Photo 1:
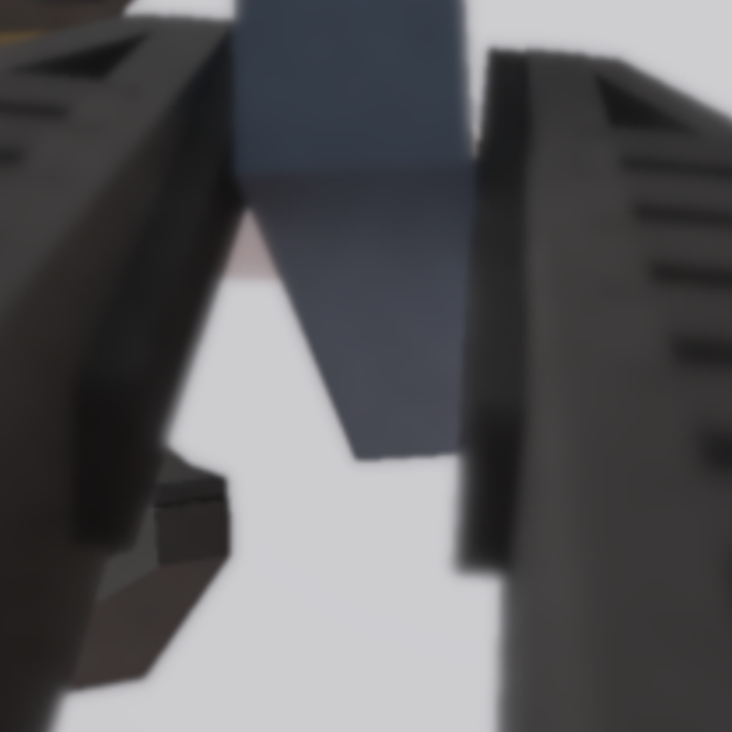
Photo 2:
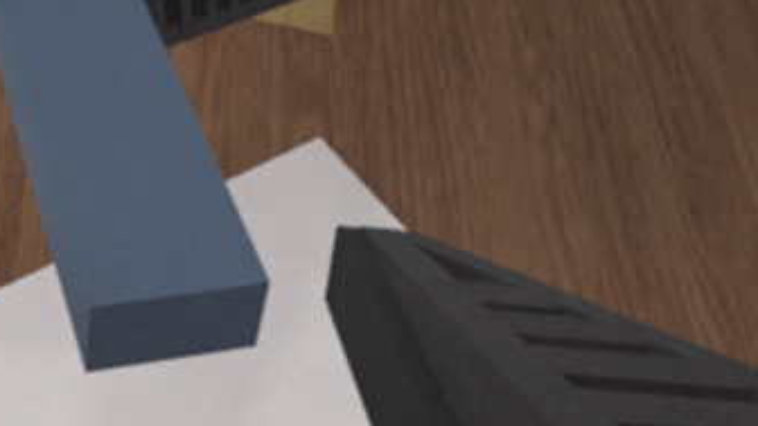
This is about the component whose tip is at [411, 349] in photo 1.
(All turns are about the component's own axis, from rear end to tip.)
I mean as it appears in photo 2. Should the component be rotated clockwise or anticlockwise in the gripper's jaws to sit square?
Anticlockwise
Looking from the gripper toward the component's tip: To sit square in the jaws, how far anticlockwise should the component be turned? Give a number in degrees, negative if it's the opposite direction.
-8
